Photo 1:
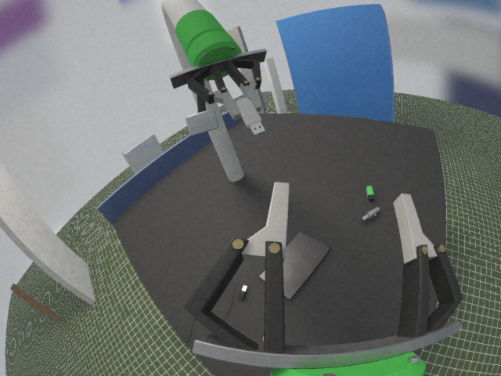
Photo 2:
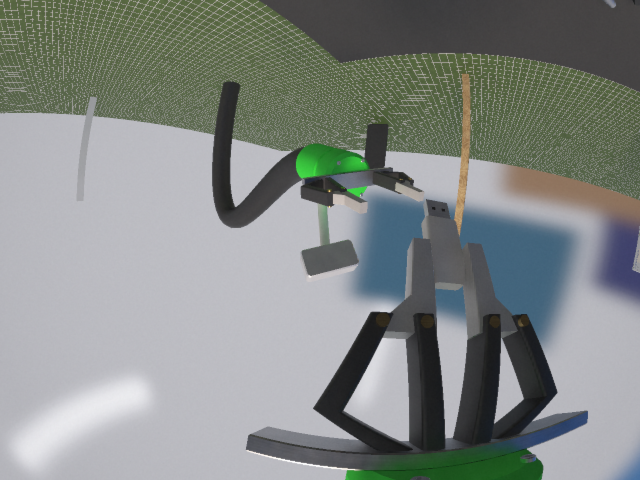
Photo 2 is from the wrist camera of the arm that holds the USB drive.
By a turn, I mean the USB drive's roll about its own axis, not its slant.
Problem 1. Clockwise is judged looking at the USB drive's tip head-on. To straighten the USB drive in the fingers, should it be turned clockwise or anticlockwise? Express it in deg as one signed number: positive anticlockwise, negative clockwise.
-5.1
